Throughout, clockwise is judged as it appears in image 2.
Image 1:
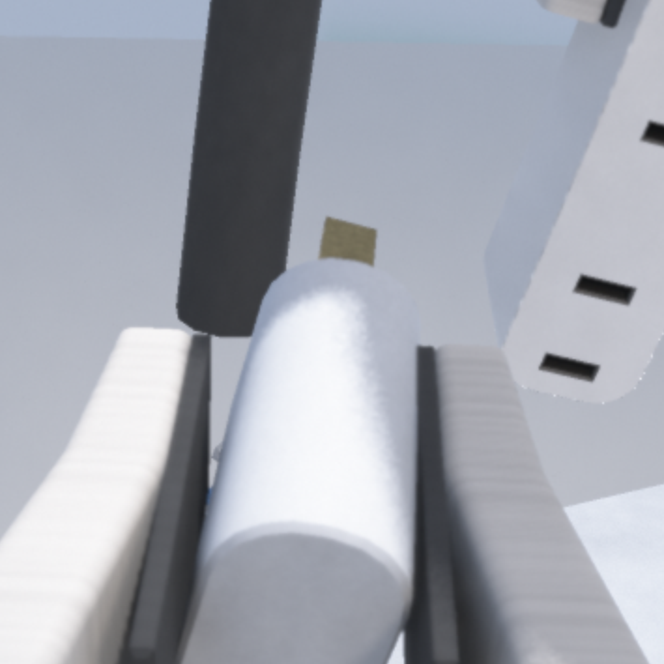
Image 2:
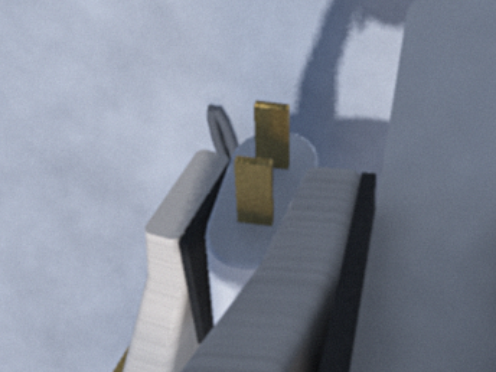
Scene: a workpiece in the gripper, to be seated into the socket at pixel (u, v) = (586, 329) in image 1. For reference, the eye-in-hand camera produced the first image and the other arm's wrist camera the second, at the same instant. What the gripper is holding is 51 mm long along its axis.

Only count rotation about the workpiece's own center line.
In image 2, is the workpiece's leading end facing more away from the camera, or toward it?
toward
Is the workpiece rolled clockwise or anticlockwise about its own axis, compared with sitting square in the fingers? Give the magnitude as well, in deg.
anticlockwise, 12°
